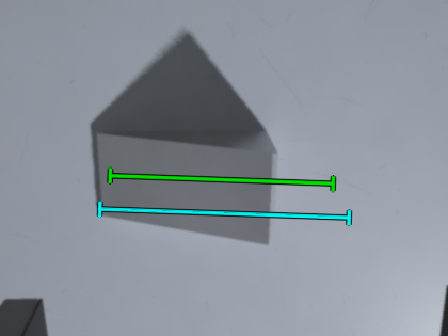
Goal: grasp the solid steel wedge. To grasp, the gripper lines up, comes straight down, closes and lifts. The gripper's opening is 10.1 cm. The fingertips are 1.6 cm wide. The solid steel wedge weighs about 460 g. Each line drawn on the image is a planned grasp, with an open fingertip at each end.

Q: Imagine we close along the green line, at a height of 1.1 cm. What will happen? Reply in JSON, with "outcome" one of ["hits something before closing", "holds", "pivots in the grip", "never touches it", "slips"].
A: {"outcome": "slips"}
